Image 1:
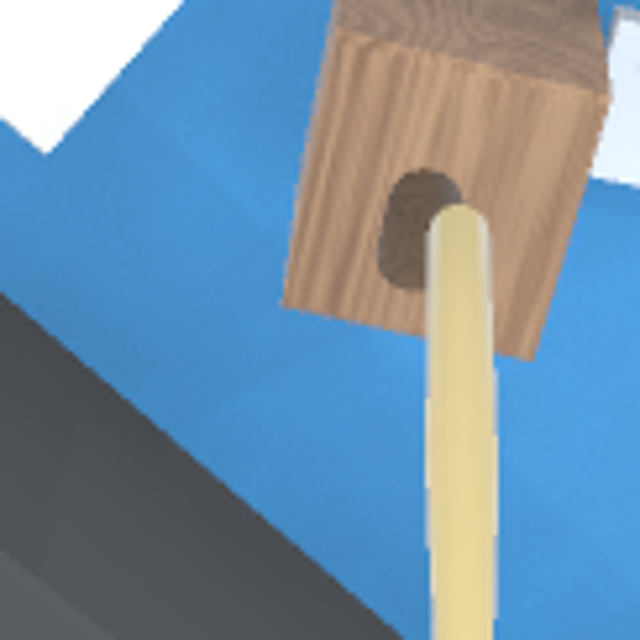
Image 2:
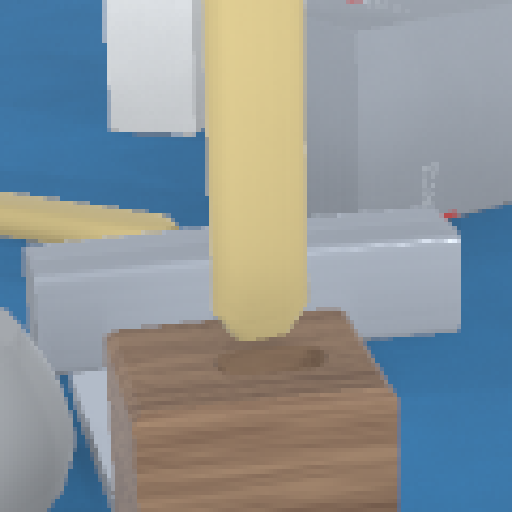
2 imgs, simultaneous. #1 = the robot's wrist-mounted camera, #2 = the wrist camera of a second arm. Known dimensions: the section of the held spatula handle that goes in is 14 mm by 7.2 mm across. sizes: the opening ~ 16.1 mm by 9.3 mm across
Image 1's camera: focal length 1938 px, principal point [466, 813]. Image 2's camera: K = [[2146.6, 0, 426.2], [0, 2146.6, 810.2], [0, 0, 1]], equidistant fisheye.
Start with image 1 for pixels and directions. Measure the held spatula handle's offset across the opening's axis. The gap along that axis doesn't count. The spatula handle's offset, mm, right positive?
4.9 mm
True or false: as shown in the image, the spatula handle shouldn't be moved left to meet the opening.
False
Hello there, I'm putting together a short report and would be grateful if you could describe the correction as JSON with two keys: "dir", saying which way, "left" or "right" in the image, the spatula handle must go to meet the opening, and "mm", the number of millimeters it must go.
{"dir": "left", "mm": 4.9}
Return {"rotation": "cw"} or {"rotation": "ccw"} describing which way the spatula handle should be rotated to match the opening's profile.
{"rotation": "cw"}
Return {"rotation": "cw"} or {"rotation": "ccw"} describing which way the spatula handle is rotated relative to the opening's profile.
{"rotation": "ccw"}
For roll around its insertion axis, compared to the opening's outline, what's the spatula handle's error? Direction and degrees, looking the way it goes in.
Counterclockwise 14.4°
